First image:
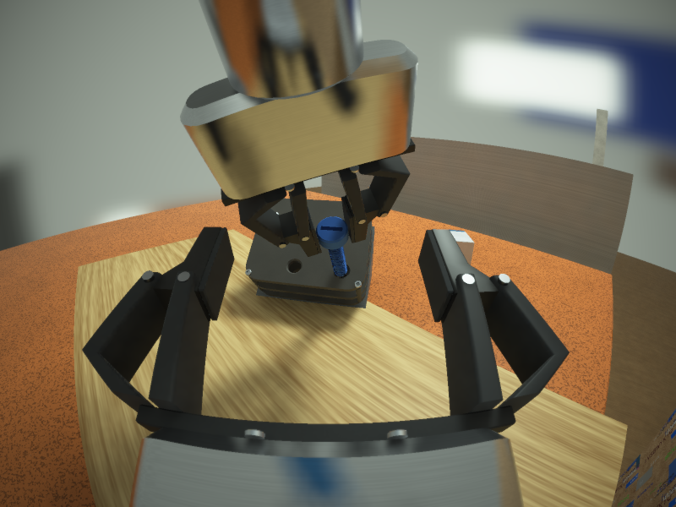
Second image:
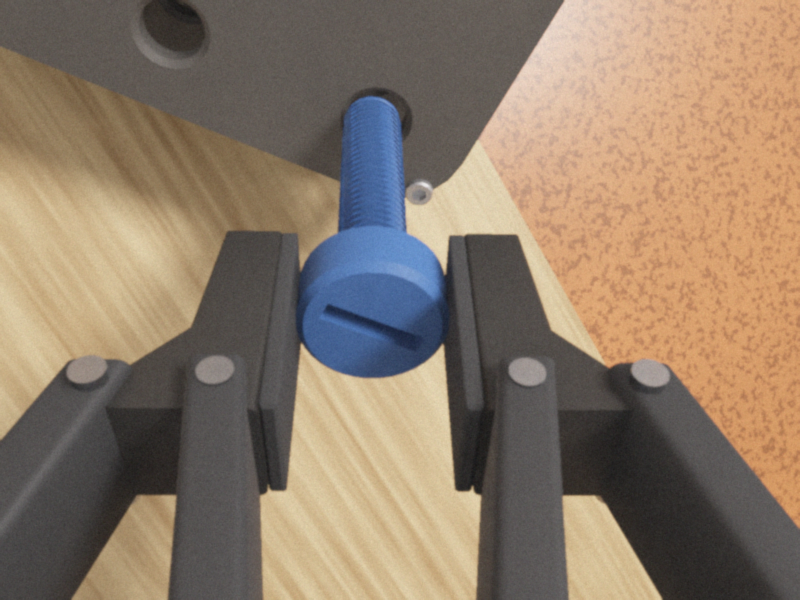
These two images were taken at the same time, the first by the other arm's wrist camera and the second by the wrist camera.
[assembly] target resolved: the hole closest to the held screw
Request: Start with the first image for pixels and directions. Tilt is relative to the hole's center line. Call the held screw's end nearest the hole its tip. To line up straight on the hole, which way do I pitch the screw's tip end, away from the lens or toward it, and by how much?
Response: Away from the lens, 2°
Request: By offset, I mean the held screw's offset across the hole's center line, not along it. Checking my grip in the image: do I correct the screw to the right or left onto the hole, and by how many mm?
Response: Right, 0.9 mm
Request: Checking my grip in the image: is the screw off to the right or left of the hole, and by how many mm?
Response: Left, 0.9 mm
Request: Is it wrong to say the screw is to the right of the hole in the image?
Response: Yes
